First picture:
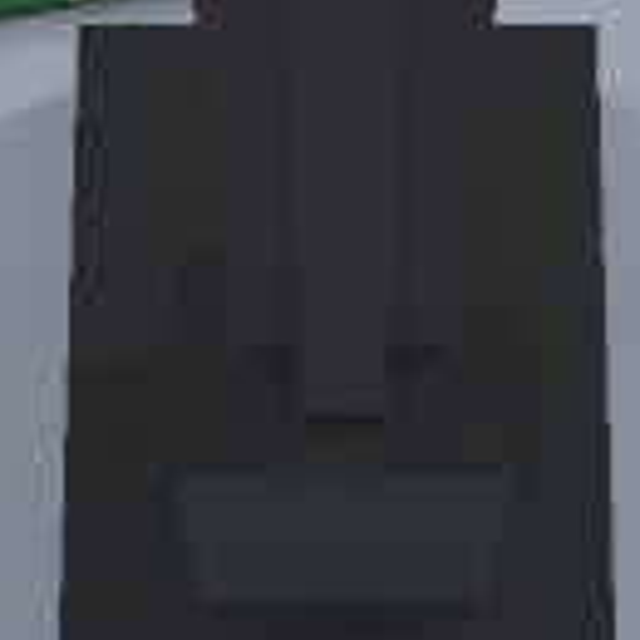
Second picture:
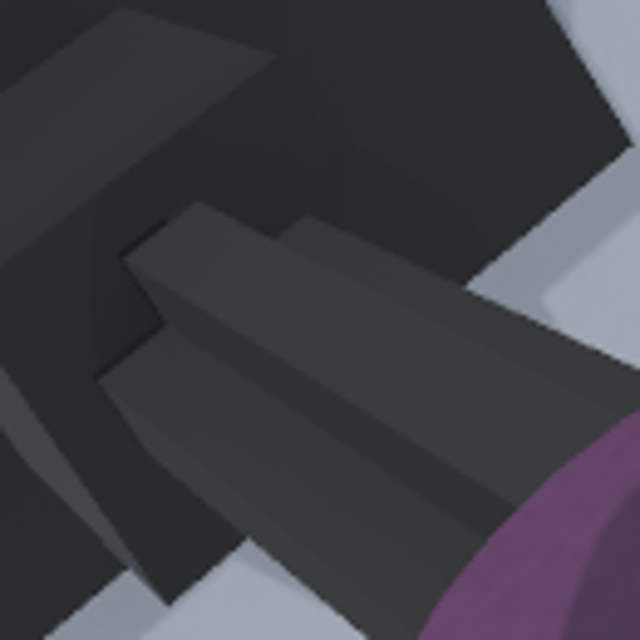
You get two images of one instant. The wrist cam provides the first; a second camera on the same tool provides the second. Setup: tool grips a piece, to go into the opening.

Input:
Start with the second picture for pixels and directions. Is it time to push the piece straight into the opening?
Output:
Yes. It's lined up and straight, so slide it straight in.
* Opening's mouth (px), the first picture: (344, 317)
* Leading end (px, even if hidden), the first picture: (344, 315)
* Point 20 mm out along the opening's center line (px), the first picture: (344, 202)
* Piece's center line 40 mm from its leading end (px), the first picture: (344, 53)
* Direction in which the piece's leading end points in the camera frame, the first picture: [0.00, 0.31, 0.95]
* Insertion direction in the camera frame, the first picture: [0.00, 0.31, 0.95]
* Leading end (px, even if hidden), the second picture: (223, 327)
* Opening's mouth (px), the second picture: (223, 326)
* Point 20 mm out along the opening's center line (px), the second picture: (349, 407)
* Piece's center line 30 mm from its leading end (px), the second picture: (427, 457)
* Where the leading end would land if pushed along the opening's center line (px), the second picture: (222, 327)
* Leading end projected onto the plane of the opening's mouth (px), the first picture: (344, 316)

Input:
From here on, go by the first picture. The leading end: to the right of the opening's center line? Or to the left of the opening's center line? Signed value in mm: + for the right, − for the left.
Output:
0

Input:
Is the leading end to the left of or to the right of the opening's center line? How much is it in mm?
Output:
0 mm
